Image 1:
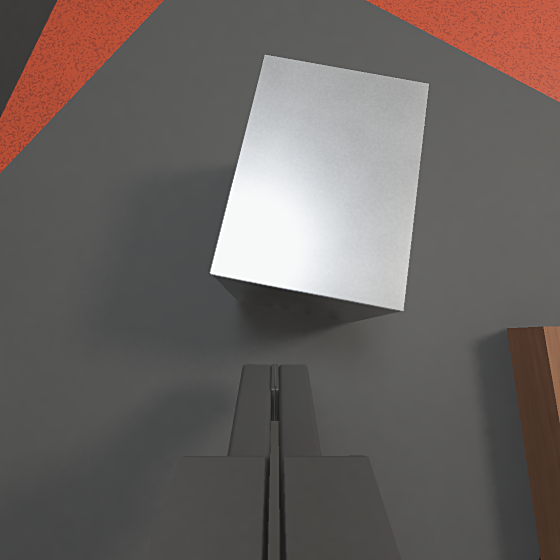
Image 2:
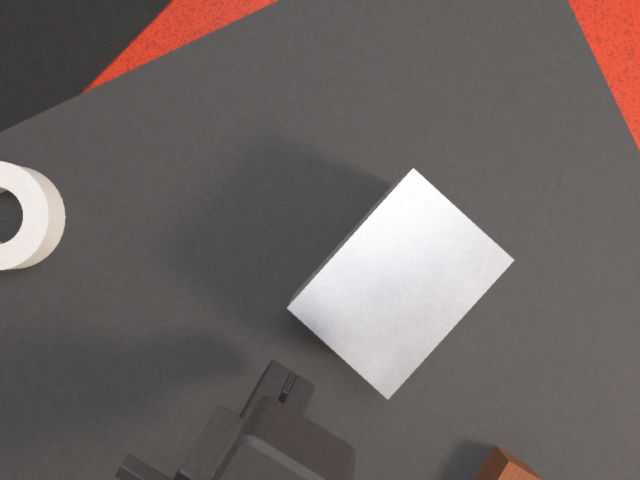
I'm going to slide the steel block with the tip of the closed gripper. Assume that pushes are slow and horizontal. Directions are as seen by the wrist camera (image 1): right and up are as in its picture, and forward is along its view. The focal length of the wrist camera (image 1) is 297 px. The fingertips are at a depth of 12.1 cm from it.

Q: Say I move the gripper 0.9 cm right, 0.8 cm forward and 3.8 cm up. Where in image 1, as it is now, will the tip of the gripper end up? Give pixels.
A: (296, 284)

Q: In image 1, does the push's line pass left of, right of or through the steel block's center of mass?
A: Through it

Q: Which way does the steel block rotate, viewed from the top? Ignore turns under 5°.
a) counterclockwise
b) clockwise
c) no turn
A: c
